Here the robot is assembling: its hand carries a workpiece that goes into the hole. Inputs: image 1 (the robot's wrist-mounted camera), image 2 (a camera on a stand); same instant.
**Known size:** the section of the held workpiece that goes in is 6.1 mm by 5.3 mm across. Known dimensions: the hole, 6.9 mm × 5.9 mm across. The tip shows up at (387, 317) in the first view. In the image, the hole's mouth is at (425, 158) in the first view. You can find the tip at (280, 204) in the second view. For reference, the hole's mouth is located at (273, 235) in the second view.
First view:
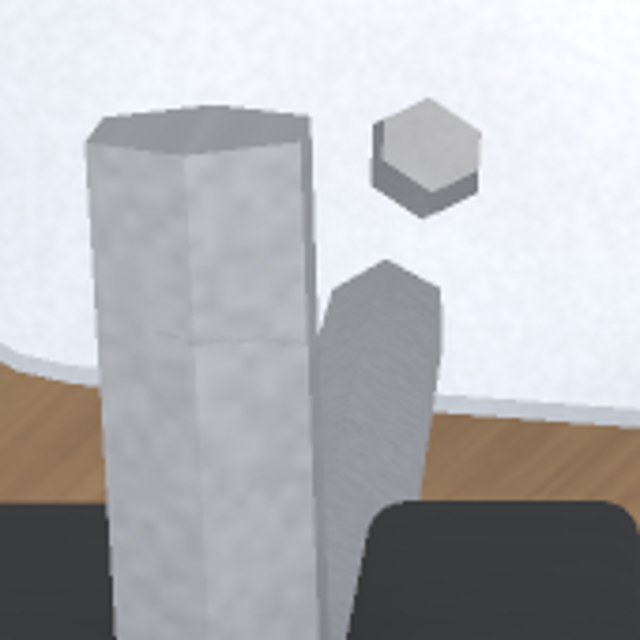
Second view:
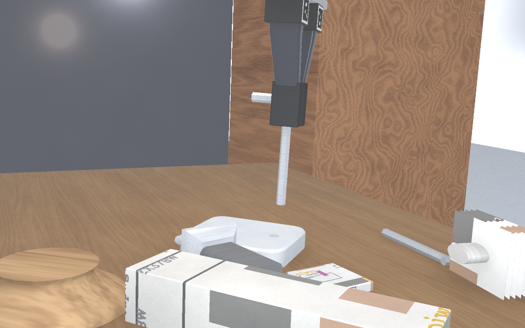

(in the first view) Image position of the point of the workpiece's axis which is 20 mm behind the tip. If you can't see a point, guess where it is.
(359, 444)

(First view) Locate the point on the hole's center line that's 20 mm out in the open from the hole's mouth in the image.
(394, 240)

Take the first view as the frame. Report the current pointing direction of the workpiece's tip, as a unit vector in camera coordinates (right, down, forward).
[0.02, -0.36, 0.93]

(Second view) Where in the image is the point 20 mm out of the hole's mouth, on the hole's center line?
(275, 205)

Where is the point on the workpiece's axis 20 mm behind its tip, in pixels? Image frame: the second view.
(282, 173)

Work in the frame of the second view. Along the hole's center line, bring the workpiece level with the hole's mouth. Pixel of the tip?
(279, 236)

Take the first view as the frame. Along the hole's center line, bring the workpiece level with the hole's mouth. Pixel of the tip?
(422, 221)

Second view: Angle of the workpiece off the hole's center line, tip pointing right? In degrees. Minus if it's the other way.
-2

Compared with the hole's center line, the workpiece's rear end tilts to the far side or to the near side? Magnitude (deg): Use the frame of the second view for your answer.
1° to the far side

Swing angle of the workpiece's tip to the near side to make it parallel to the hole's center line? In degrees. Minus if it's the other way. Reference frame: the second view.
-1

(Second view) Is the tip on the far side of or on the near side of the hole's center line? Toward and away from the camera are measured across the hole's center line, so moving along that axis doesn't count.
near side

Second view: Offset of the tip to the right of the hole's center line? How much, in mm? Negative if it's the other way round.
+3.3

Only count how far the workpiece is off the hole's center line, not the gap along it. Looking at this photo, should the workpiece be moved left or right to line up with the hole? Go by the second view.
It should be moved left.
